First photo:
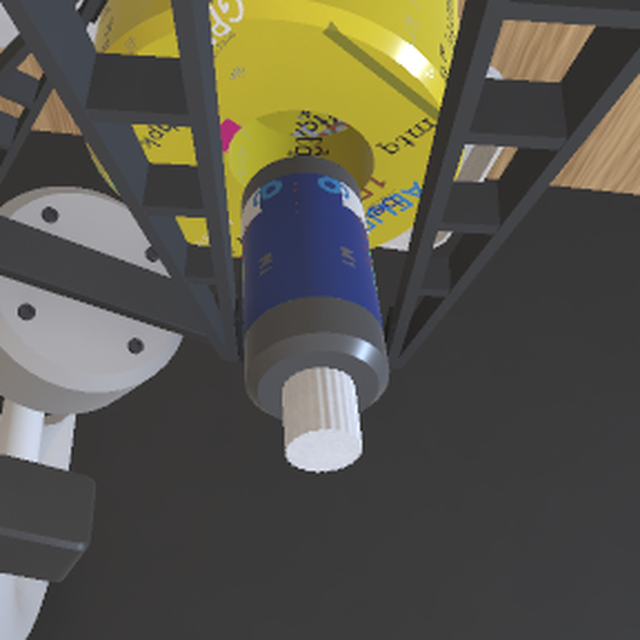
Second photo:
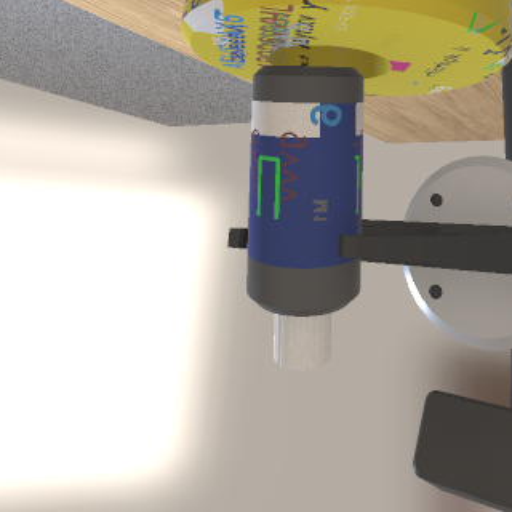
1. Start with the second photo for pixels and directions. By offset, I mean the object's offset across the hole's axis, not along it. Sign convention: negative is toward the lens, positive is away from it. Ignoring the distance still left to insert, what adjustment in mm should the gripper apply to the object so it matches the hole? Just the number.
6

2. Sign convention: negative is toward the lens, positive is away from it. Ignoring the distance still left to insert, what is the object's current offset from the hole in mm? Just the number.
-6

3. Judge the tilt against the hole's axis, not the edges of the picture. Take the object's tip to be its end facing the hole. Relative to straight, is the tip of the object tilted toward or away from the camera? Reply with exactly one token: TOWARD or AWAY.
TOWARD

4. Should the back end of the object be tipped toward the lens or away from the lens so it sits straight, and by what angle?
Toward the lens, 14°

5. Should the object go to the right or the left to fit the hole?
It should go to the right.

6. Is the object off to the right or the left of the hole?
It's off to the left.

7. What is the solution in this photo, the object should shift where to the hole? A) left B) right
B

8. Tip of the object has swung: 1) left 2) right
1
